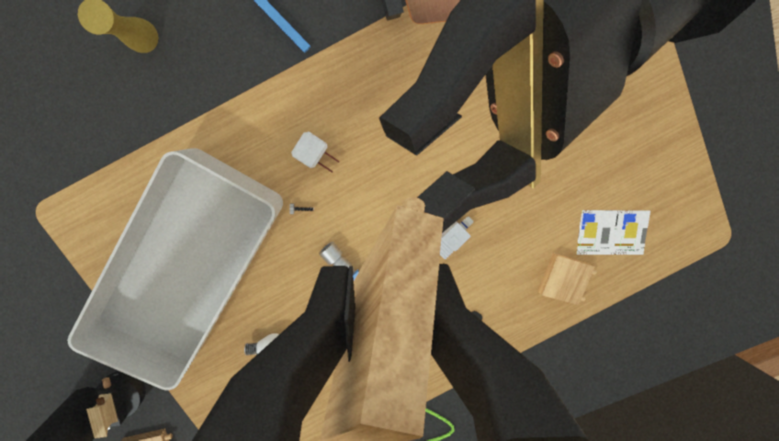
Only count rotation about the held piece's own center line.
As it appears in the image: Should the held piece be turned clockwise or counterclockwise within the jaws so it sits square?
counterclockwise

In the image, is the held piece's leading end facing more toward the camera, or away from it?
away

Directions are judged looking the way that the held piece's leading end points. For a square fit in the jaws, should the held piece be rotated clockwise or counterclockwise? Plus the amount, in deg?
17 degrees counterclockwise

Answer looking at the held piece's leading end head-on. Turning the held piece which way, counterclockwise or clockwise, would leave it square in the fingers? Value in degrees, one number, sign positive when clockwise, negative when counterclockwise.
17
